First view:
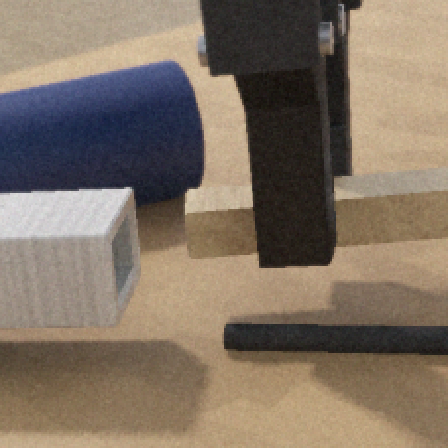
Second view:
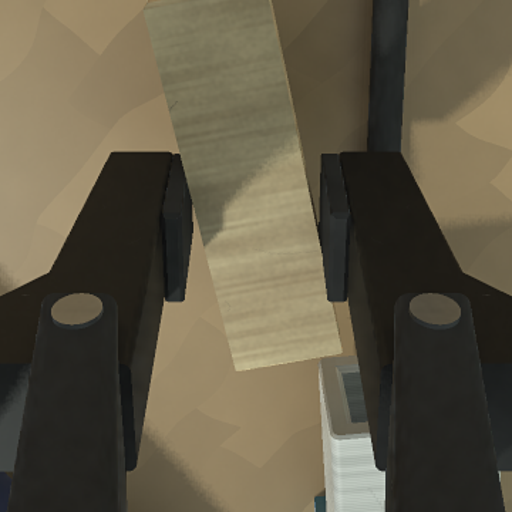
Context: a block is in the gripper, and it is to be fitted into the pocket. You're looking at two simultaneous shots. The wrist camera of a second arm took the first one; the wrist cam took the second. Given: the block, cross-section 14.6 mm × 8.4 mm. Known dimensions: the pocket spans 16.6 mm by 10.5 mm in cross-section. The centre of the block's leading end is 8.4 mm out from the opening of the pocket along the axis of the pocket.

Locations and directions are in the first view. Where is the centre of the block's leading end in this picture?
(186, 224)

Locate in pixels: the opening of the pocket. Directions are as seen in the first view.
(125, 256)

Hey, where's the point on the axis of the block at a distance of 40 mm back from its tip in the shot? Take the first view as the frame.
(406, 205)

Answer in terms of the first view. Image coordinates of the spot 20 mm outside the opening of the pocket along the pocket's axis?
(239, 252)

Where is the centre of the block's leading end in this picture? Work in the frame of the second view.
(288, 345)

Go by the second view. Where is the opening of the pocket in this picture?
(404, 387)

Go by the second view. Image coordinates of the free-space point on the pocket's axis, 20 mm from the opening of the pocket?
(401, 264)

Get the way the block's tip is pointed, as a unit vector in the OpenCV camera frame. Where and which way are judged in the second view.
[0.20, 0.93, 0.31]

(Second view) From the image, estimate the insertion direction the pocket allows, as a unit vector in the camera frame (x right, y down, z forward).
[0.07, 0.95, 0.30]

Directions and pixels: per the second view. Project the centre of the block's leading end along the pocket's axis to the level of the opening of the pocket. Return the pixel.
(292, 395)

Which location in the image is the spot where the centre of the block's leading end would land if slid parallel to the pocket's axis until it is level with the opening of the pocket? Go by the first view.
(142, 225)

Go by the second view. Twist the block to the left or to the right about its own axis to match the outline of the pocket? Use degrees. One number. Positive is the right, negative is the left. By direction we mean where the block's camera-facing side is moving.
2

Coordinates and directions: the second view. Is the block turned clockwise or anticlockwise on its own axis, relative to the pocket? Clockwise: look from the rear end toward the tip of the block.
Clockwise

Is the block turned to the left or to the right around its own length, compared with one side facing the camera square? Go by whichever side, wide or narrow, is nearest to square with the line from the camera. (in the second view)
Left

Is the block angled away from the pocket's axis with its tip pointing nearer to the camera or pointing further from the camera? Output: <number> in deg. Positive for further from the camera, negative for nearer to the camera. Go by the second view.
1

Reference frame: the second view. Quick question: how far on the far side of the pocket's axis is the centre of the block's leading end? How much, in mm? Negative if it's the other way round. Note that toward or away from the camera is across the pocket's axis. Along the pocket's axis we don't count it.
-1.4

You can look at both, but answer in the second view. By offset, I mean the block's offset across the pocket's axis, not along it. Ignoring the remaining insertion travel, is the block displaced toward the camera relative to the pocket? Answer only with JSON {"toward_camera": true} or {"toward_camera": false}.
{"toward_camera": true}

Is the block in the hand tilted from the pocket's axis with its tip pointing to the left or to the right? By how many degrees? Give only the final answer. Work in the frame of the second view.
Right, 8 degrees

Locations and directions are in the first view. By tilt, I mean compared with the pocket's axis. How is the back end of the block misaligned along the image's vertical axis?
Tilted up
